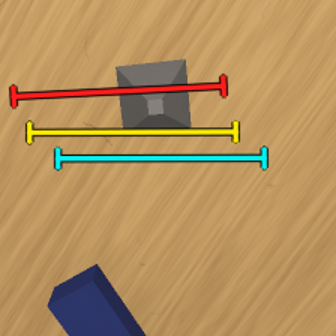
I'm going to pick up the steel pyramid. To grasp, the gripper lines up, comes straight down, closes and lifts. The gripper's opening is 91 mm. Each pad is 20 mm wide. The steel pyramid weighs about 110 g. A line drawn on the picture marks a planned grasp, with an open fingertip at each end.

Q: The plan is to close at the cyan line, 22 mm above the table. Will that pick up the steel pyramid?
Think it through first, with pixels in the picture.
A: Open fingertips: (57, 158) and (264, 158)
Way in: clear.
Between the pads: nothing. They close 6 mm to the side of it.
Answer: No.
